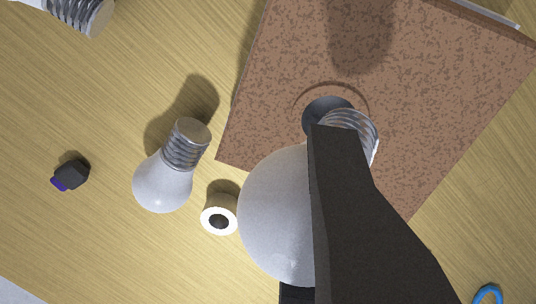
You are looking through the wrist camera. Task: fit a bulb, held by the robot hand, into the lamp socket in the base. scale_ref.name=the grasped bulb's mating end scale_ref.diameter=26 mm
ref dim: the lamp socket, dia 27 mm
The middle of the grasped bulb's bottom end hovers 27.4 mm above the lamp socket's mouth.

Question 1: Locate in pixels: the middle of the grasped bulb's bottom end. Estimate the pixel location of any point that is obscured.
(347, 135)
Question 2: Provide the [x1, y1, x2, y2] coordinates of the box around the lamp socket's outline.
[301, 95, 357, 145]
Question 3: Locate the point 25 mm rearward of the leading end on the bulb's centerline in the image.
(331, 166)
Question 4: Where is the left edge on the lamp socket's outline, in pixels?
(301, 124)
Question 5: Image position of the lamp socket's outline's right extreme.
(357, 118)
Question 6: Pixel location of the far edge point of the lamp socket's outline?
(331, 145)
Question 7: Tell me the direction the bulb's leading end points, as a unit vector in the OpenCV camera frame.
[0.40, -0.49, 0.77]
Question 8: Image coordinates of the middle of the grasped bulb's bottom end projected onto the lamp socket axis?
(330, 151)
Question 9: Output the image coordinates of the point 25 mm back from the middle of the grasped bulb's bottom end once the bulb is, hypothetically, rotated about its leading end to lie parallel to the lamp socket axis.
(351, 170)
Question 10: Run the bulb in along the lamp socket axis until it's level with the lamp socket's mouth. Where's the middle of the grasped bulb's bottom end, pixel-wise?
(343, 106)
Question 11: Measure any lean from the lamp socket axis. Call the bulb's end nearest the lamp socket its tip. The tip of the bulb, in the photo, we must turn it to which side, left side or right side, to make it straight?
left
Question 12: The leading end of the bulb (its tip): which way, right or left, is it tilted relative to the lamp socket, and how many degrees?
Right, 16°
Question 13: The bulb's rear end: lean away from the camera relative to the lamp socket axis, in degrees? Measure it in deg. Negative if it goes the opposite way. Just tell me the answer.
-4
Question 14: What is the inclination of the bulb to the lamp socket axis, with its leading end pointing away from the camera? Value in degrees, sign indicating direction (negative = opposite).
+4
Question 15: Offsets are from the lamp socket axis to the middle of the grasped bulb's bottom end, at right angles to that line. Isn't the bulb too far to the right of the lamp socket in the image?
Yes
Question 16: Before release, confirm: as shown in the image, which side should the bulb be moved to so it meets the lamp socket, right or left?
Left
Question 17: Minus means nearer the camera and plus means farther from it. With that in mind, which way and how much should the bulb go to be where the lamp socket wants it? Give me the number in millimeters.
+7.4 mm
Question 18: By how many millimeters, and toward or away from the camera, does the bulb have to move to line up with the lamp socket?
7.4 mm away from the camera.
